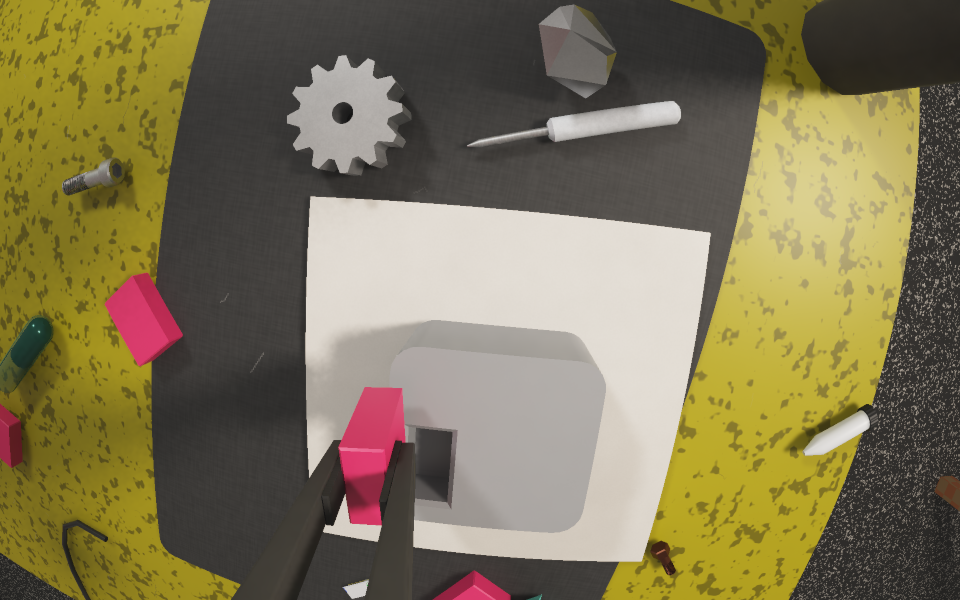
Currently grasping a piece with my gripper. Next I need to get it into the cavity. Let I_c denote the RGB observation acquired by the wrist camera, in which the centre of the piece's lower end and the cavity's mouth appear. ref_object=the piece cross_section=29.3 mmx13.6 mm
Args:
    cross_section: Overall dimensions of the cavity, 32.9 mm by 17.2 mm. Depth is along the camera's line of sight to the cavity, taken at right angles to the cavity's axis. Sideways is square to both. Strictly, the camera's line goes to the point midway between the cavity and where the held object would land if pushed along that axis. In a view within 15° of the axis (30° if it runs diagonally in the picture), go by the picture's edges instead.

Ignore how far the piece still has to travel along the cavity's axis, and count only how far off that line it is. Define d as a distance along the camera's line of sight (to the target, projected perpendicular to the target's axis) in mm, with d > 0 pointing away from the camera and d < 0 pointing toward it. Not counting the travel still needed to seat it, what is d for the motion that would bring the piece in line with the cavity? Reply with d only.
16.7
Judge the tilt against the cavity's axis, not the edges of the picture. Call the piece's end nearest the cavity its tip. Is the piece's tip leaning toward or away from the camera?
It's leaning toward the camera.
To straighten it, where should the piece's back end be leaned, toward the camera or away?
It should be leaned toward the camera.
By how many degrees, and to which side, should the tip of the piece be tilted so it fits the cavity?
5° to the right
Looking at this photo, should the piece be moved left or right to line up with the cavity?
It should be moved right.
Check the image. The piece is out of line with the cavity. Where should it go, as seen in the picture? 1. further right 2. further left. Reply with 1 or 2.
1
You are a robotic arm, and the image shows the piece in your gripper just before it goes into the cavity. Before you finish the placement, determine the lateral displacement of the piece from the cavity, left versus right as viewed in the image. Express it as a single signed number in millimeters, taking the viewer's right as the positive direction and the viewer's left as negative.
-21.1 mm
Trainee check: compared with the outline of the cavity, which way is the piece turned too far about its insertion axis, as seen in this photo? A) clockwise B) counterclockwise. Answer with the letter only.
B
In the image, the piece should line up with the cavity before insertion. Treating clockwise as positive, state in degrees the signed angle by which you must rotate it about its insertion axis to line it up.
+4°
